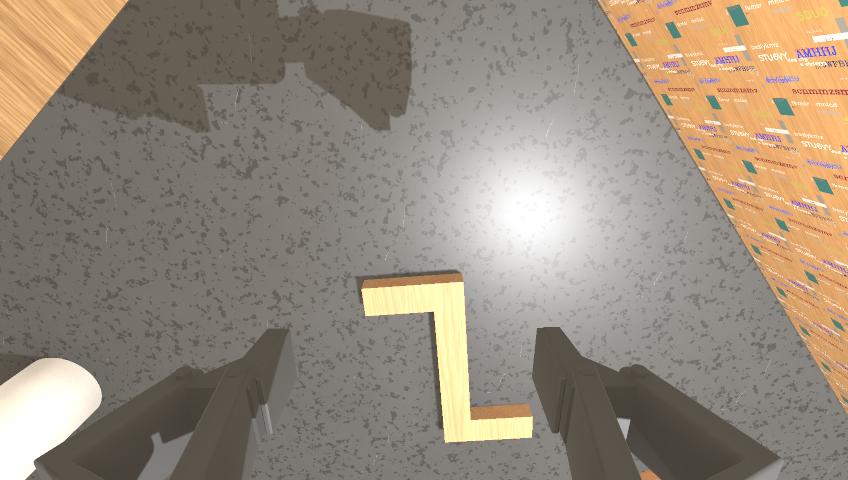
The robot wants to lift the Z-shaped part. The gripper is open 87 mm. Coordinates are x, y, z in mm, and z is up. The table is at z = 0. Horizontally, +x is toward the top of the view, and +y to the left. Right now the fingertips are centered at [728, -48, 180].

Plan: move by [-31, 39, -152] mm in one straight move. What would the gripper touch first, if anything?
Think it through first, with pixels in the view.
Path of the gripper's tip: [413, 353] to [368, 261]
Height above the table: 180 mm to 28 mm
Nothing is in the way.
Answer: Nothing
